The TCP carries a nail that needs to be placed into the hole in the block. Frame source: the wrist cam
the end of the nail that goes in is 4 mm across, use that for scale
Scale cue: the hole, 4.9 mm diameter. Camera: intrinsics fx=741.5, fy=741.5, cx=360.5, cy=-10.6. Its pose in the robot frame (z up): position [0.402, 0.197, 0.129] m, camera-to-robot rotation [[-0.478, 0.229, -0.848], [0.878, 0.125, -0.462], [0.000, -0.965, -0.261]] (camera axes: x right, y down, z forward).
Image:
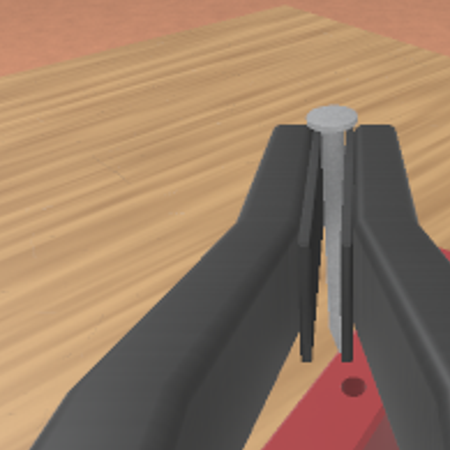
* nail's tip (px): (340, 352)
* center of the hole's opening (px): (353, 386)
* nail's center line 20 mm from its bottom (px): (337, 261)
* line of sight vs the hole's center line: 47°
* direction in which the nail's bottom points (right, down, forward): [0.02, 0.97, 0.26]
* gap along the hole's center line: 6.0 mm
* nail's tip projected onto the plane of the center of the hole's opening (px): (340, 378)
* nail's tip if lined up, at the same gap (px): (353, 360)
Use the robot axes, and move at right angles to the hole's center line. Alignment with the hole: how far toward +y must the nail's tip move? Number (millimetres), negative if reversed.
+3.2
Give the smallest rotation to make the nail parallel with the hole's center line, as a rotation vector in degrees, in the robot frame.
[-1, -1, 0]
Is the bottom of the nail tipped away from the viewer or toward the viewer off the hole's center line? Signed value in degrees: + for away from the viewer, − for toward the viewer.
0
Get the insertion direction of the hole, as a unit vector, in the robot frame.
[0.00, 0.00, -1.00]
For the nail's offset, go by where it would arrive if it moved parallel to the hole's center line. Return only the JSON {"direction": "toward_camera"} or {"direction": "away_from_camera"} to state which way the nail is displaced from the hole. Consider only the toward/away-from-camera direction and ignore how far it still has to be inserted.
{"direction": "away_from_camera"}
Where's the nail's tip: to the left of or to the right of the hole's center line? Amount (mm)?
2.5 mm left
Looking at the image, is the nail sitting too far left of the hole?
Yes
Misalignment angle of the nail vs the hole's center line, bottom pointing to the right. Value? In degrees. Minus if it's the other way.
+1
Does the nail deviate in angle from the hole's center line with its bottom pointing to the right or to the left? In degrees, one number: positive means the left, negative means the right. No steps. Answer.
-1
